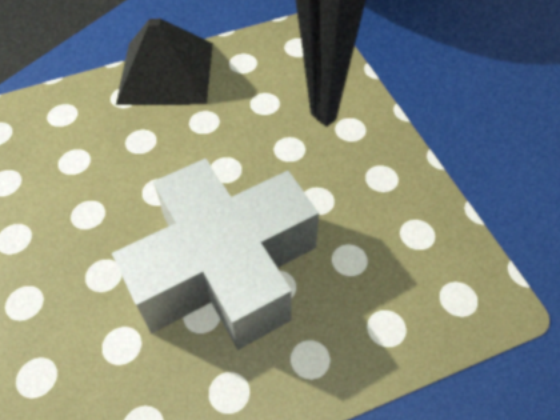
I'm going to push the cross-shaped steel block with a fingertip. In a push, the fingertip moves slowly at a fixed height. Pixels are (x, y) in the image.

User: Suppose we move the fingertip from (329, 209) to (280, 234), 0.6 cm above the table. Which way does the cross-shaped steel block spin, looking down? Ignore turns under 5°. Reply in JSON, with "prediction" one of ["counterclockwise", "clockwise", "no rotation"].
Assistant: {"prediction": "no rotation"}
